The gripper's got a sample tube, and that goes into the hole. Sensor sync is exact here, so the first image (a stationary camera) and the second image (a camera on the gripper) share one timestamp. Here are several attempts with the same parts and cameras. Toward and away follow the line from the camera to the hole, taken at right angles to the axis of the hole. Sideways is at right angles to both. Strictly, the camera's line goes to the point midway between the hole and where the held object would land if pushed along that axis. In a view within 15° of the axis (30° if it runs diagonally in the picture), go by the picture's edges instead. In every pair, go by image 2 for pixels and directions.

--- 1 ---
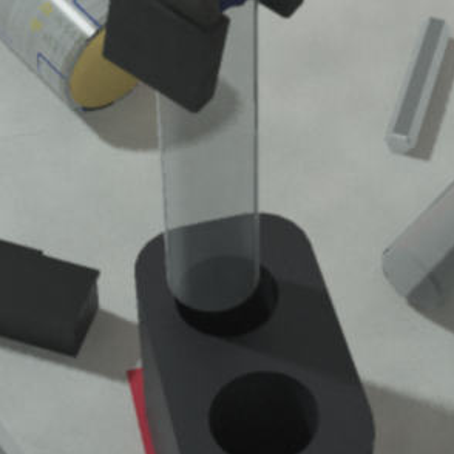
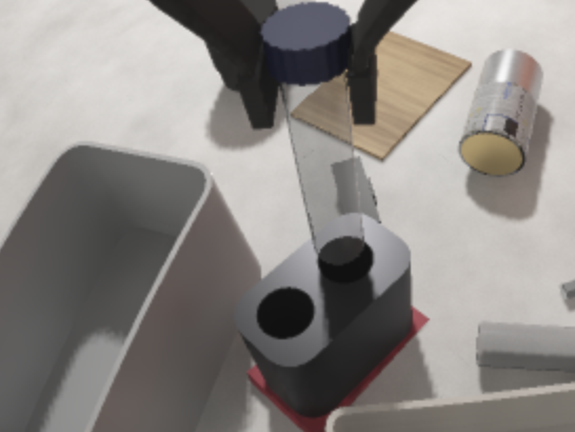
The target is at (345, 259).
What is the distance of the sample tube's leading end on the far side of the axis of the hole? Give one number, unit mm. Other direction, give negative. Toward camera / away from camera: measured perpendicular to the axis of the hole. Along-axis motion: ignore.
+2.3

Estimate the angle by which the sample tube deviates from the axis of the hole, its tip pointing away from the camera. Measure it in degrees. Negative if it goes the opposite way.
0.0

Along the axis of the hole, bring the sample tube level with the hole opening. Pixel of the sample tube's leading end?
(341, 254)

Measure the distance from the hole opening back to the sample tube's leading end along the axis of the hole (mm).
6.1

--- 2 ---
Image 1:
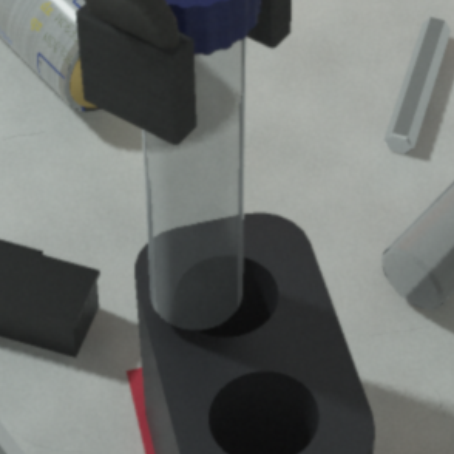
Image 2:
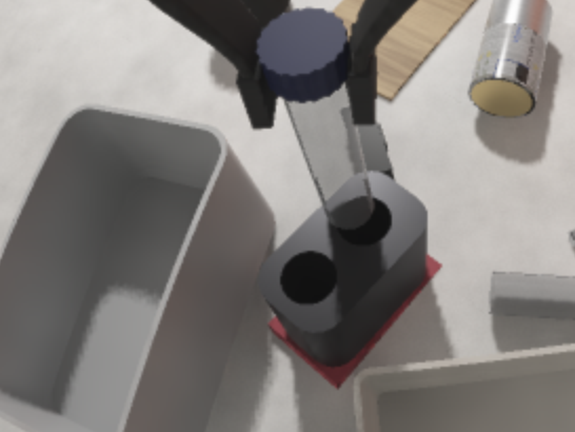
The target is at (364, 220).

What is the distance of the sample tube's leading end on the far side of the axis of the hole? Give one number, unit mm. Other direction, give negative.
+4.6

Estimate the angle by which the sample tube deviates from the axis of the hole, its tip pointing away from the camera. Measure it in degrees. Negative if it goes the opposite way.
+2.2

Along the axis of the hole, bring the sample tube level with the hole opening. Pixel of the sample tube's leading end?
(350, 212)

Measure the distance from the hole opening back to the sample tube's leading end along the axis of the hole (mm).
3.4

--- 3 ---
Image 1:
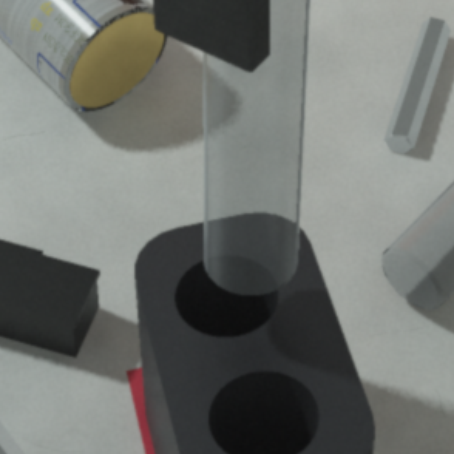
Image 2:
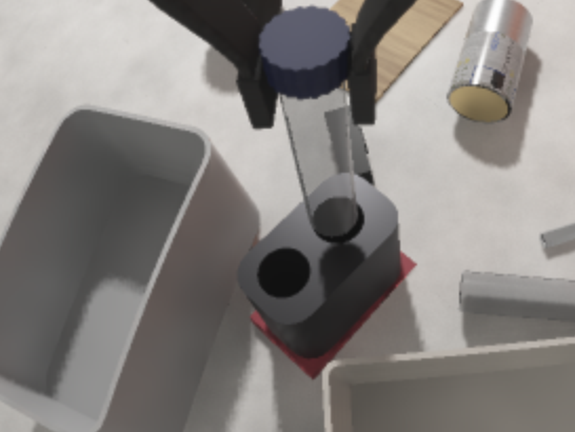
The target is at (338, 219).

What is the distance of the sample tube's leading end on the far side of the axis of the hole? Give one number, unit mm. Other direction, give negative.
-5.8

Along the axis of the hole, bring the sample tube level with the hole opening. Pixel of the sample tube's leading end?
(337, 233)

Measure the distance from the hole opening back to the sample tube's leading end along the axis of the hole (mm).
14.2

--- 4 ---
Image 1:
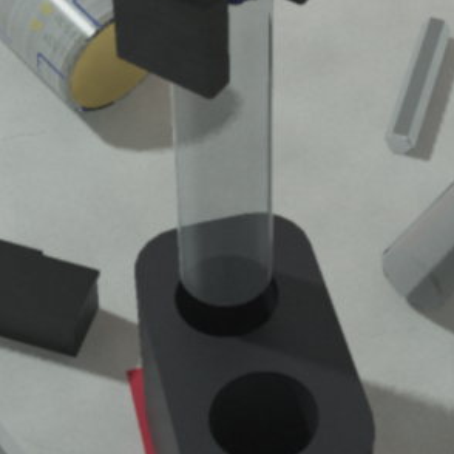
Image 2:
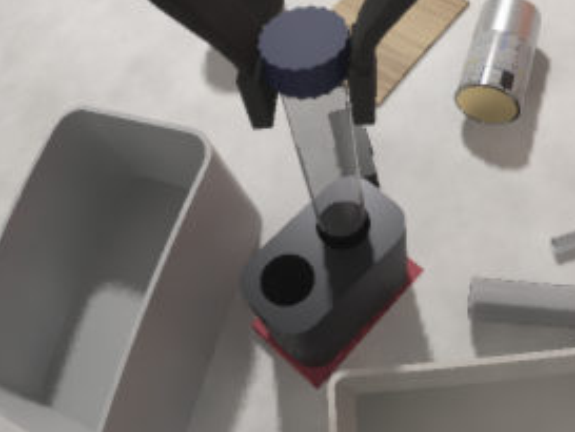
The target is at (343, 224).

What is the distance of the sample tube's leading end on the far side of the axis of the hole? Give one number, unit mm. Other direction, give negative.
0.0

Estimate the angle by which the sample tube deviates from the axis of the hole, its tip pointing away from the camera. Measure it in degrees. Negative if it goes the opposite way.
0.0

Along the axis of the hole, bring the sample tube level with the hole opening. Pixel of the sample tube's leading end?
(343, 224)

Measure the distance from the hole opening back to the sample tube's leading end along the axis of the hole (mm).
7.3

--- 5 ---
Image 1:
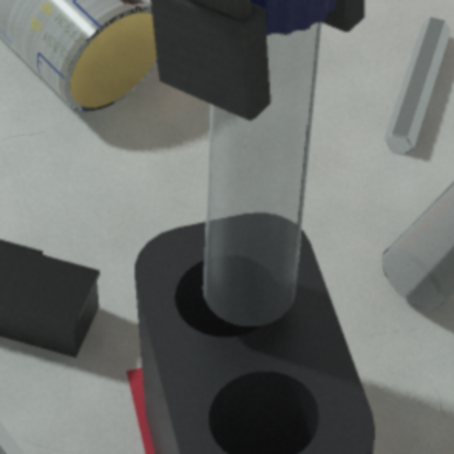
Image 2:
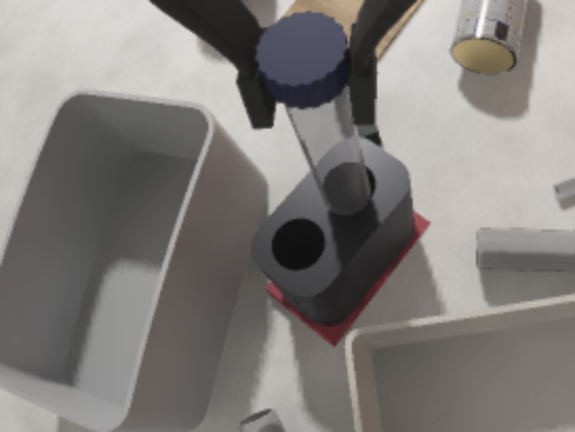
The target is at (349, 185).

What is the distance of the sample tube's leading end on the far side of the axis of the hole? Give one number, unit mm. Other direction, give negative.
-5.5

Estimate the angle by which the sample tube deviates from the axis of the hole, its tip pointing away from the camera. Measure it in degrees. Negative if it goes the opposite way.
+2.9

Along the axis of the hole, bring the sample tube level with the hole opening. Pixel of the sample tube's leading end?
(348, 199)

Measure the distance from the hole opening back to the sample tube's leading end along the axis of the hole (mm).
5.5

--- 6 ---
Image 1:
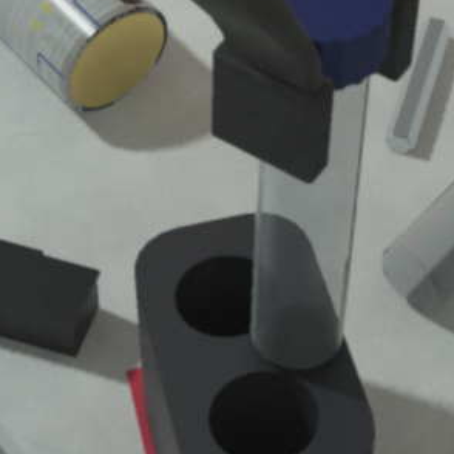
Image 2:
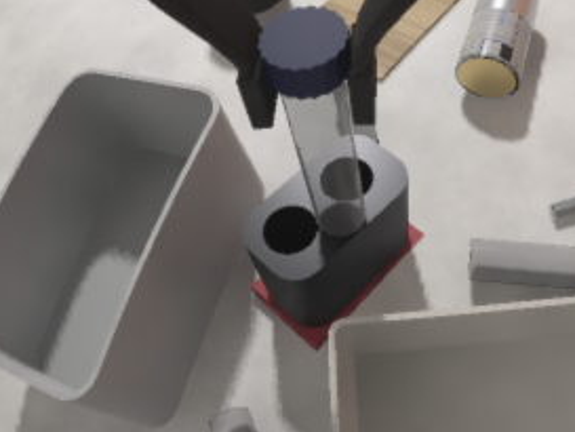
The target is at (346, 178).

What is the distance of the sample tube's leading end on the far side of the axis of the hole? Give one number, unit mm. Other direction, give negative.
-17.2

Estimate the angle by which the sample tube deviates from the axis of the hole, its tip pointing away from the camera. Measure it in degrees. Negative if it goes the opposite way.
+2.4

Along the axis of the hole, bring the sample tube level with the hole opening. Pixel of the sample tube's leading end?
(341, 217)

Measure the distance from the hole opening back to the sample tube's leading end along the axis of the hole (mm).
1.3
